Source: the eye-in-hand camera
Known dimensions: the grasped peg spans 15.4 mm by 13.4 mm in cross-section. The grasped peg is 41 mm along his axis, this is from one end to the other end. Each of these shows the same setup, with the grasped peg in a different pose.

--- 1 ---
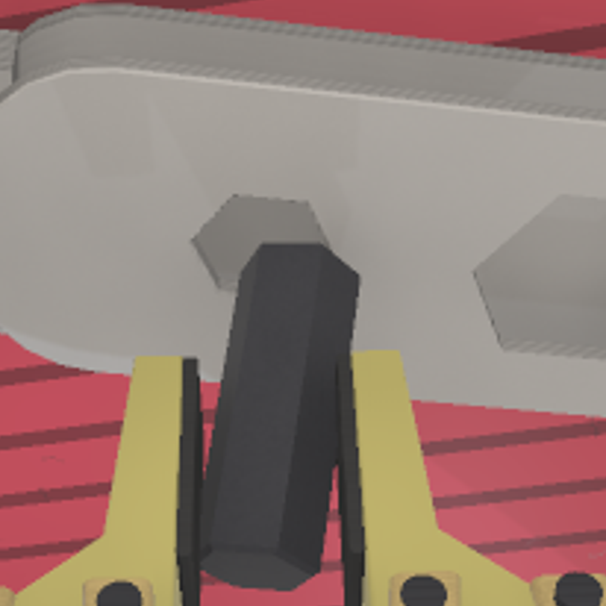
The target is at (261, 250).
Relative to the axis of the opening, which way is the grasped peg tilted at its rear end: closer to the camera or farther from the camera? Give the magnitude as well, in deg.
17° farther
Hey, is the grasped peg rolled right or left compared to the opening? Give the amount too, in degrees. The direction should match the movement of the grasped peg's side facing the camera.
17° left
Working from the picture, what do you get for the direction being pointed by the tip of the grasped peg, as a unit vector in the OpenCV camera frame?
[0.15, -0.91, 0.38]

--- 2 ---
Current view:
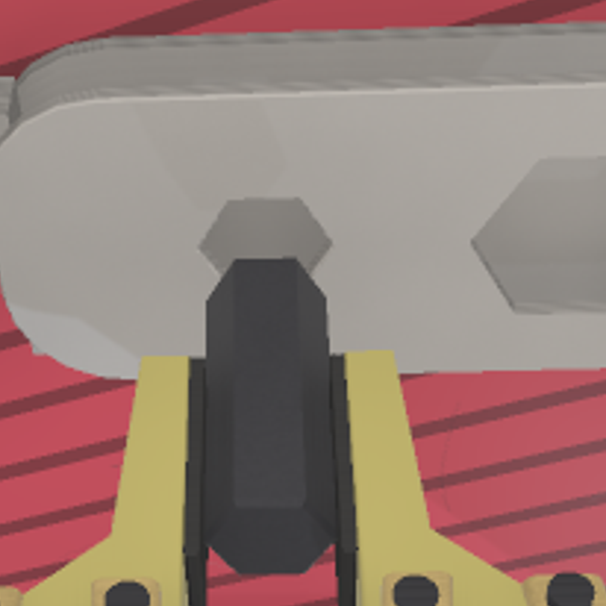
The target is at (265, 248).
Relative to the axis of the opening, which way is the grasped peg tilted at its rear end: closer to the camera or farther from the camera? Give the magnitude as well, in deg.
0°
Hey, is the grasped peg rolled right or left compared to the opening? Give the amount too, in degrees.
0°
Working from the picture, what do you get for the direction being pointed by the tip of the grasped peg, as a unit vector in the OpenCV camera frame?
[0.00, -0.76, 0.65]

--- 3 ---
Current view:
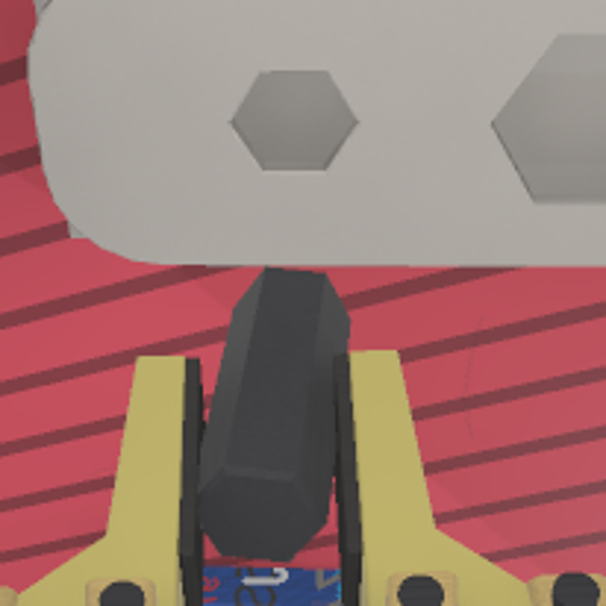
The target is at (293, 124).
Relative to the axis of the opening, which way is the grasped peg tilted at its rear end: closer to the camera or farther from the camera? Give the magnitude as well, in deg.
5° closer
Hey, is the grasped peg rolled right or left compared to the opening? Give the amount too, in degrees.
4° right
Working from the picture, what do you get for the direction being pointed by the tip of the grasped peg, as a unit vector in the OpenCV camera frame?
[0.13, -0.66, 0.74]

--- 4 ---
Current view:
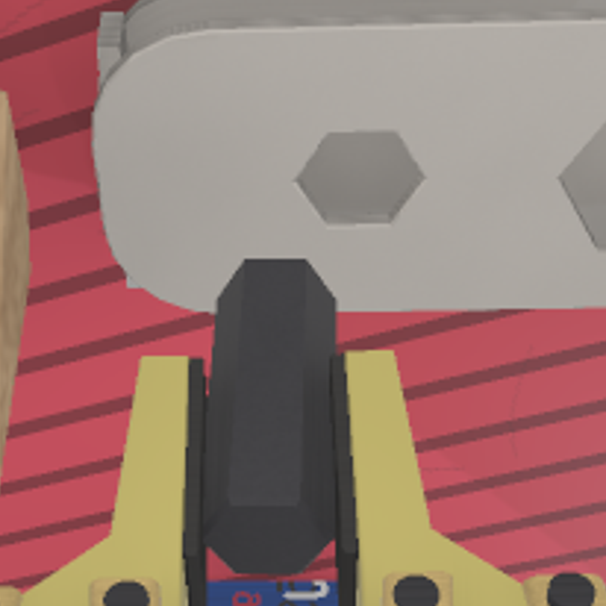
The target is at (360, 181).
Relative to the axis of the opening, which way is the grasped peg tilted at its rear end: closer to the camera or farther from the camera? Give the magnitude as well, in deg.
0°
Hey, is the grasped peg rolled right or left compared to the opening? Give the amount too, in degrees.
0°
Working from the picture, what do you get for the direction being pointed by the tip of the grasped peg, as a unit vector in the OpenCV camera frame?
[0.05, -0.76, 0.65]

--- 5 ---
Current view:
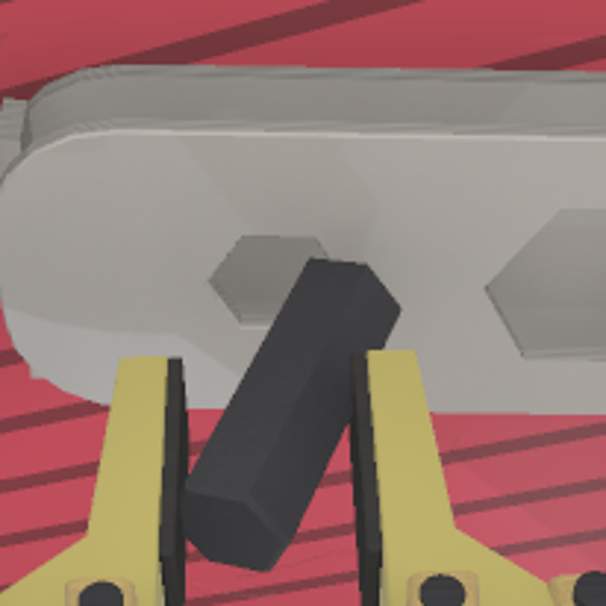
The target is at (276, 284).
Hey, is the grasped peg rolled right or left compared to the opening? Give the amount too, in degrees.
12° left
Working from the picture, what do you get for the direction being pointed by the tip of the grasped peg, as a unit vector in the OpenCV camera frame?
[0.38, -0.72, 0.58]

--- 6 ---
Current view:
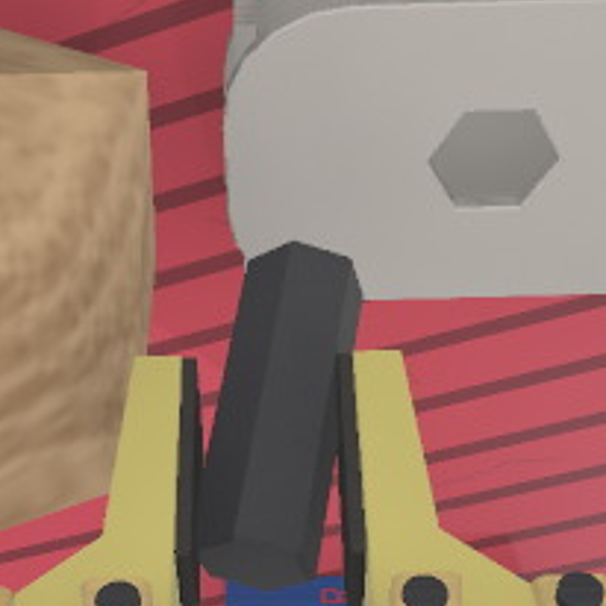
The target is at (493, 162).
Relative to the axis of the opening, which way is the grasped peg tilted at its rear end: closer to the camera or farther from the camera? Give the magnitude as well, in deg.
13° farther
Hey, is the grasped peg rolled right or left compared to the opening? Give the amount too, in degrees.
18° right
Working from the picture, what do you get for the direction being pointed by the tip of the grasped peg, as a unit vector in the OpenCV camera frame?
[0.18, -0.89, 0.42]

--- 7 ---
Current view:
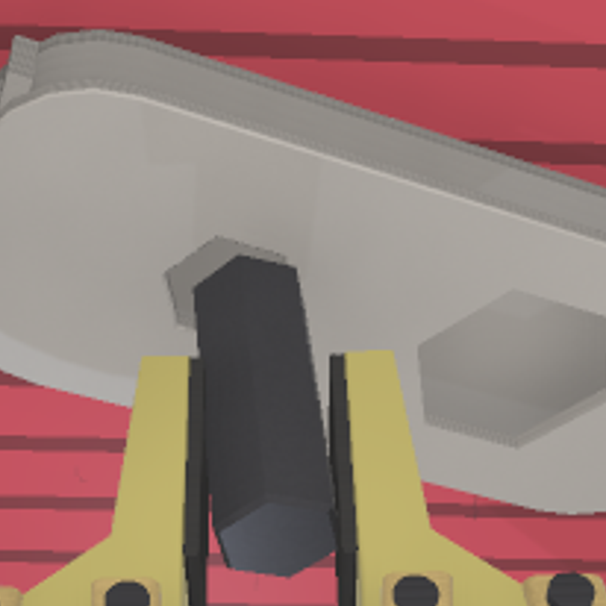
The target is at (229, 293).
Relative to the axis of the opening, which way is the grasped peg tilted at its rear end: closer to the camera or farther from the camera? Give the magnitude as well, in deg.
2° farther
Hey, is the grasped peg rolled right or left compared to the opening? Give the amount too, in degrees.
2° left
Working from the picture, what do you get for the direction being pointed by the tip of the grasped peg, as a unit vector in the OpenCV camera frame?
[-0.07, -0.76, 0.65]

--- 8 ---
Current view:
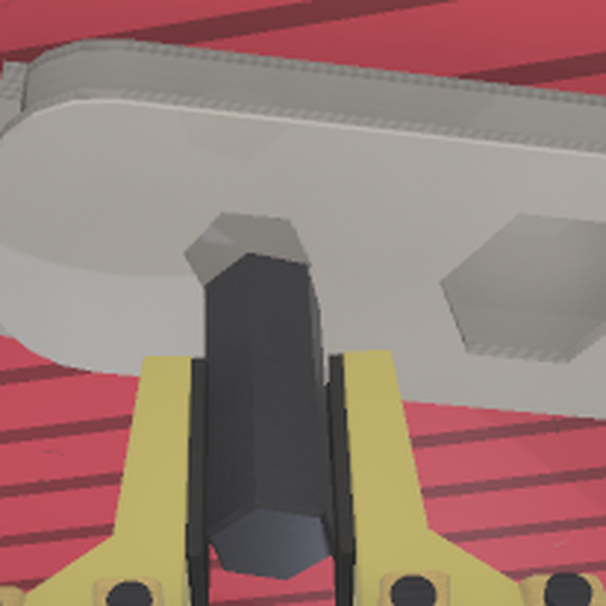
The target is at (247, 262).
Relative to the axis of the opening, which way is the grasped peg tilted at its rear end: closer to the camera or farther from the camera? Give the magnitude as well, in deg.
1° farther
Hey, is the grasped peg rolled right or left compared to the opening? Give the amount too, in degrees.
8° right
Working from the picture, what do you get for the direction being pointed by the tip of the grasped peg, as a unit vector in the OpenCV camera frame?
[-0.02, -0.78, 0.63]
